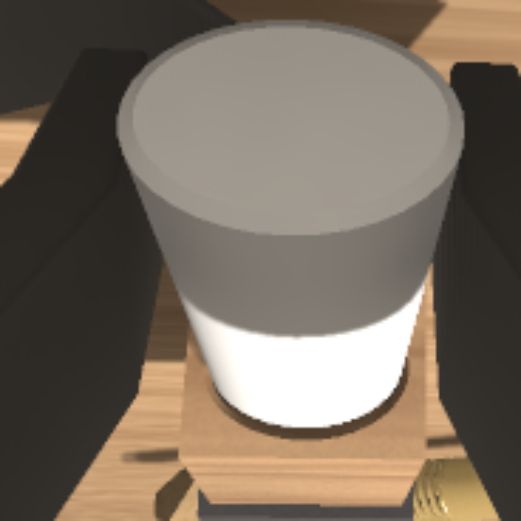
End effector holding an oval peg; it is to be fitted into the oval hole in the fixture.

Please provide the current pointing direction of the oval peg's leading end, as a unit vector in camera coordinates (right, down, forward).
[-0.08, 0.40, 0.91]

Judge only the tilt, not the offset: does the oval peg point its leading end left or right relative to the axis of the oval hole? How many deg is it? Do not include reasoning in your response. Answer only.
0 degrees

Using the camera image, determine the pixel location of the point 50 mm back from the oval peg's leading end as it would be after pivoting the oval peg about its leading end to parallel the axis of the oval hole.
(301, 248)

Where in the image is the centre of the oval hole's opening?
(306, 366)

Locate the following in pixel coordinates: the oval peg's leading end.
(306, 363)

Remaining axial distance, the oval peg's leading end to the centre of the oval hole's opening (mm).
Unclear when looking along the axis: about 0 to 12 mm. A side view would settle it.

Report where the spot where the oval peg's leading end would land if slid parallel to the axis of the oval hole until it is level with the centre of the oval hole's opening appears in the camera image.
(306, 365)

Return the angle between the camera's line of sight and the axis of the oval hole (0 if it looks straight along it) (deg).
12 degrees

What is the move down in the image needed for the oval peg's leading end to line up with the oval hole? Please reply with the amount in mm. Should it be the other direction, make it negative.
0

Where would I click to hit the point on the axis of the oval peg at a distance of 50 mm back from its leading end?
(299, 248)
